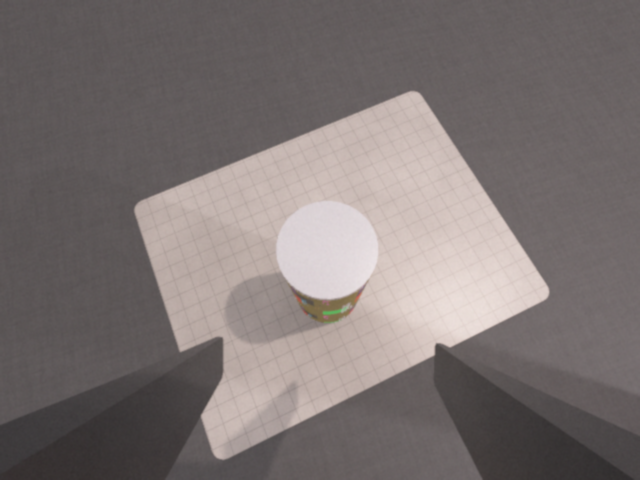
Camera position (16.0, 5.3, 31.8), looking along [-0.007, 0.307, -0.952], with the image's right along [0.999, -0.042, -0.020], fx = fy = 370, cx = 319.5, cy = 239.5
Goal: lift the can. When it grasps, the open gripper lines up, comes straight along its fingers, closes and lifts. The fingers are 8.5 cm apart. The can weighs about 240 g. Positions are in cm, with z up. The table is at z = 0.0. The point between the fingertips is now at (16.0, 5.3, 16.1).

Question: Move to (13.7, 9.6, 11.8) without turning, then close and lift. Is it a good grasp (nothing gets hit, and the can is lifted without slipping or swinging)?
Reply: No

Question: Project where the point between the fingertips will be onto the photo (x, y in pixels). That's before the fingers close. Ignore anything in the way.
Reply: (282, 280)

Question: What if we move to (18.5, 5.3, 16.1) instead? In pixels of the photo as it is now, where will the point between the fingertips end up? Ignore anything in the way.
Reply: (391, 356)

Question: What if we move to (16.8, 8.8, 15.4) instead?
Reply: (342, 278)

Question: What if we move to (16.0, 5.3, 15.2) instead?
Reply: (327, 359)

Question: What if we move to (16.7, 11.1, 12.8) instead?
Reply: (336, 246)

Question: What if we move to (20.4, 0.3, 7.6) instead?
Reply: (408, 447)

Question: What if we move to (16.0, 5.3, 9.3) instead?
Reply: (327, 359)

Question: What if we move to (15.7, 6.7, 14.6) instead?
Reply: (320, 327)

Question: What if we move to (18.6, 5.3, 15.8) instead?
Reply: (391, 356)
